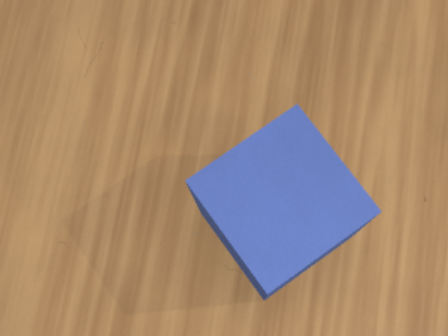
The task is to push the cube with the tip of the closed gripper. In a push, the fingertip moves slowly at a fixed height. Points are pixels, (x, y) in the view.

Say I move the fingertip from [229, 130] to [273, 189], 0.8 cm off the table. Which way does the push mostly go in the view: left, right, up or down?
down

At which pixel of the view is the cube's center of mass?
[278, 212]

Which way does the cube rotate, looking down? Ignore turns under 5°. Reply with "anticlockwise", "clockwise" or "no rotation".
clockwise
